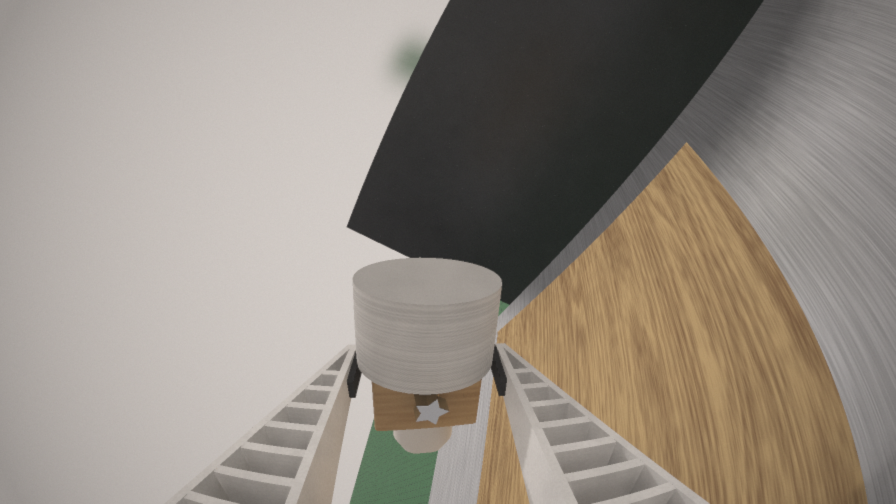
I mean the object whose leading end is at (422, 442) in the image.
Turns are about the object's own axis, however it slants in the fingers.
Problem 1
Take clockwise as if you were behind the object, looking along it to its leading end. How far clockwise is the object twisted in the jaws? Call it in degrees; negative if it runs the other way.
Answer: -8
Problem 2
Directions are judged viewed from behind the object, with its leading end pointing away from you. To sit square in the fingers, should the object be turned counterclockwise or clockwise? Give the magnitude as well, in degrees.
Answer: 8 degrees clockwise
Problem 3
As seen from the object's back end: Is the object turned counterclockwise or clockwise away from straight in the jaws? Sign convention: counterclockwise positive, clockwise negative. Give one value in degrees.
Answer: +8
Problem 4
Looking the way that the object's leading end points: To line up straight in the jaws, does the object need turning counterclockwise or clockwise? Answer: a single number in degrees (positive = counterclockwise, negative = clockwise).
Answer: -8
